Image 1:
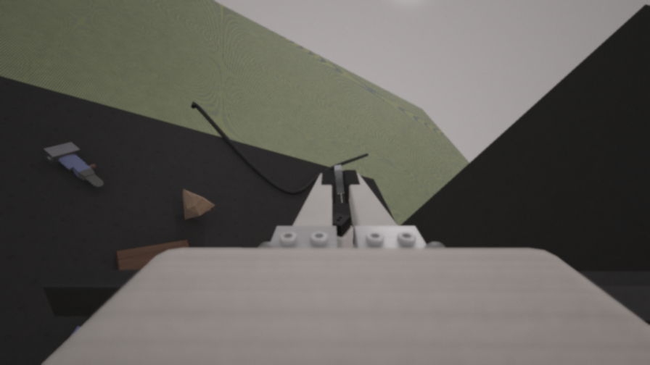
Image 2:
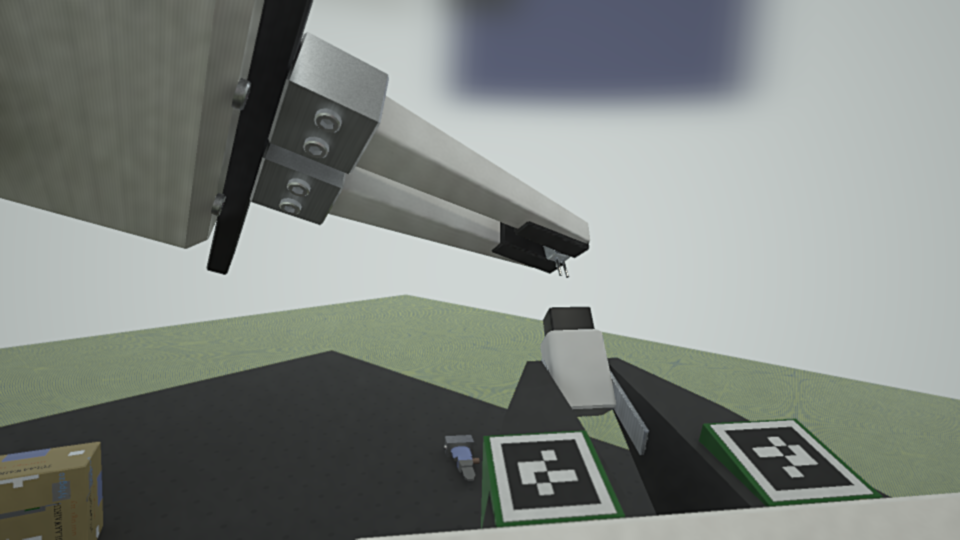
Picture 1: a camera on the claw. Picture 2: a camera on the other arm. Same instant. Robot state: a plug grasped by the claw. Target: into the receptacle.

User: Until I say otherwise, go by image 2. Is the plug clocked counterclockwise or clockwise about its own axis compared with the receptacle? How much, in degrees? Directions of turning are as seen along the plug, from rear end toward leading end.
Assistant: Can't tell exactly from this view: probably between 1° clockwise and 35° counterclockwise. I'd look again from closer, or from another side.

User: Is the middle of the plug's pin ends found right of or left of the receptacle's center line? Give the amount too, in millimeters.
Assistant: Right, 1 mm

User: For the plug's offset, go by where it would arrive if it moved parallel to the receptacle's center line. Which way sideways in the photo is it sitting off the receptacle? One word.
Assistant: right

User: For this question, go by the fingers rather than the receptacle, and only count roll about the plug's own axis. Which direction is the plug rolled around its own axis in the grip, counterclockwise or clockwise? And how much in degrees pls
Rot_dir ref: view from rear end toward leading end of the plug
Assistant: Can't tell exactly from this view: somewhere between 17° clockwise and 18° counterclockwise. I'd look again from closer, or from another side.

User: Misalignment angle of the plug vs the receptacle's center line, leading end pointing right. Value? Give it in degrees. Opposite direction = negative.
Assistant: +5

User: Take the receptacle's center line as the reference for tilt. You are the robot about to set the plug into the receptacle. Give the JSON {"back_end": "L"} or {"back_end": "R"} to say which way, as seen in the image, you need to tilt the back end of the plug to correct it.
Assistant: {"back_end": "R"}

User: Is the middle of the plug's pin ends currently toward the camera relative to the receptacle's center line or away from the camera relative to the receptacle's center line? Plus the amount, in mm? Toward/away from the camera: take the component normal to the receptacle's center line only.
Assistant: Toward, 1 mm
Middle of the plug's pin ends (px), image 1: (341, 201)
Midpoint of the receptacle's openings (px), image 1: (339, 218)
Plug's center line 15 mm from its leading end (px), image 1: (338, 174)
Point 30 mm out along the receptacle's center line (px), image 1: (338, 165)
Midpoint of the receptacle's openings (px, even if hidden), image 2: (565, 312)
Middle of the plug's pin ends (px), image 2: (564, 276)
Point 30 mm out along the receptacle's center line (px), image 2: (550, 219)
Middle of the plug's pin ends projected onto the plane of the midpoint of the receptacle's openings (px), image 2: (570, 310)
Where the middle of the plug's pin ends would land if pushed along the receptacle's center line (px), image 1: (341, 218)
